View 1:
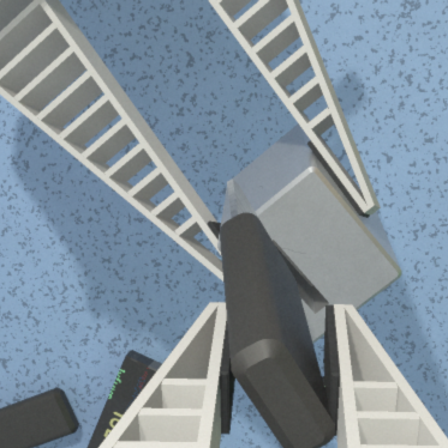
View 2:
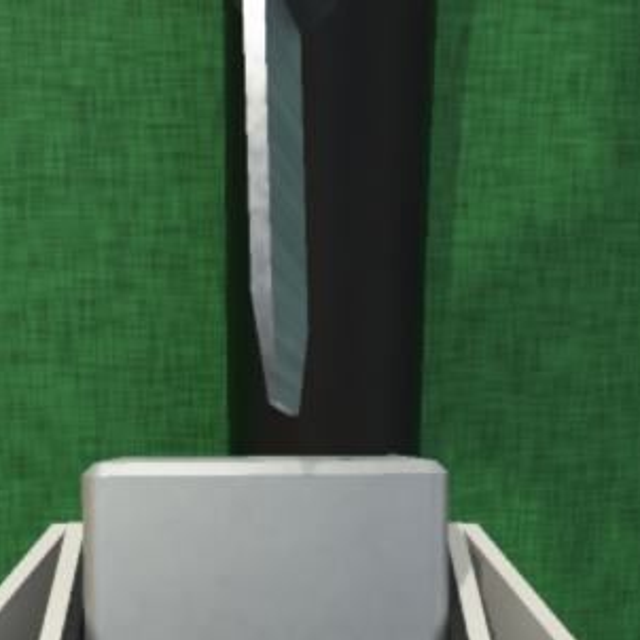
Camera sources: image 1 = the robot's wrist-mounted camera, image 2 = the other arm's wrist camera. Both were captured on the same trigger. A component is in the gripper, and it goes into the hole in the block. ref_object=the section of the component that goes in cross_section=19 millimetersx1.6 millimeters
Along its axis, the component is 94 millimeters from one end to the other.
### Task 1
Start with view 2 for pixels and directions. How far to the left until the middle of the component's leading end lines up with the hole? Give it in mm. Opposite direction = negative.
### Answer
-3.4

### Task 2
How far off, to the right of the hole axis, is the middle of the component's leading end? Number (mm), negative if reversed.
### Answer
-3.4

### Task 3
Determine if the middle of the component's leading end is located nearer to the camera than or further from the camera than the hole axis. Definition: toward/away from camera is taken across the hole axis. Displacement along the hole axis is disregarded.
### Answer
nearer

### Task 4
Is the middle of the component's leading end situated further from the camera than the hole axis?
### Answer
no

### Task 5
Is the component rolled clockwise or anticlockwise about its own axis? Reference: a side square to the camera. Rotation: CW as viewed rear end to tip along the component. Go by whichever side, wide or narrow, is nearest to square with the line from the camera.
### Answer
clockwise

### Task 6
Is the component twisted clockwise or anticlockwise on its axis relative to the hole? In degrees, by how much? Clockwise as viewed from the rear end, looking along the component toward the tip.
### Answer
clockwise, 11 deg

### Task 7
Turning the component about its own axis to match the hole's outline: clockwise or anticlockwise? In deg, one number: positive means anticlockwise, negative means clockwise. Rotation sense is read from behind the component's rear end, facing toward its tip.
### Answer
11

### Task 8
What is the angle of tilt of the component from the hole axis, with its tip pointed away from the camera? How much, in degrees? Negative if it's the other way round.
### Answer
-5

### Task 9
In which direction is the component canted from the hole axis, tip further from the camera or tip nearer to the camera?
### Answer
nearer

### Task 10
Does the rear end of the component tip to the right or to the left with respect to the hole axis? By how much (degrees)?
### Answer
left, 1 deg

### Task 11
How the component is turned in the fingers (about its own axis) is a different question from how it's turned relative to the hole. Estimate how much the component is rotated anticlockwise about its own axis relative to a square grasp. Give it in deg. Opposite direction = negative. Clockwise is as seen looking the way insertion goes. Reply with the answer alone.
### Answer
30
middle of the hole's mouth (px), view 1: [294, 277]
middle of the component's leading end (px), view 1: [248, 203]
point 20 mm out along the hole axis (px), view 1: [297, 305]
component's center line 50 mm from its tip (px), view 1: [263, 287]
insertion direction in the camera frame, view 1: [-0.03, -0.40, 0.92]
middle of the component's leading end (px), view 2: [284, 409]
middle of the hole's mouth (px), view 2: [321, 458]
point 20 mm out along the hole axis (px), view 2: [321, 250]
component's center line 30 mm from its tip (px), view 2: [274, 48]
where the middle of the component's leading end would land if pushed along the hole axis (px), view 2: [284, 462]
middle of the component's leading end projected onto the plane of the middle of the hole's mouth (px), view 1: [248, 199]

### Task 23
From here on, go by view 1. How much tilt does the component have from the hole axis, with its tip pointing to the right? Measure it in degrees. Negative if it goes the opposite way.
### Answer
-4

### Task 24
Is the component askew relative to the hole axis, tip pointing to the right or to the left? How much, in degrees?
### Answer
left, 4 deg
